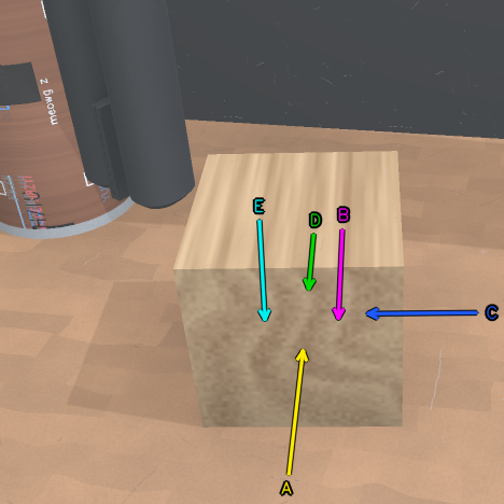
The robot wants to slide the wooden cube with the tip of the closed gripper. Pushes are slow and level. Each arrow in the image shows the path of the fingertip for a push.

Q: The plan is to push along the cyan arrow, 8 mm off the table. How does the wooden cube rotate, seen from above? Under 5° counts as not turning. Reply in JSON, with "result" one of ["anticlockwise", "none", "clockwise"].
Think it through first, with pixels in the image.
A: The push goes from (259, 221) to (265, 319).
In the image, it goes mostly down.
The center of mass is at (302, 286). Projected to the push's height, it's at (306, 341).
The push's line passes left of the center of mass.
Pushing down, left of the center of mass, turns it counterclockwise.
Answer: {"result": "anticlockwise"}
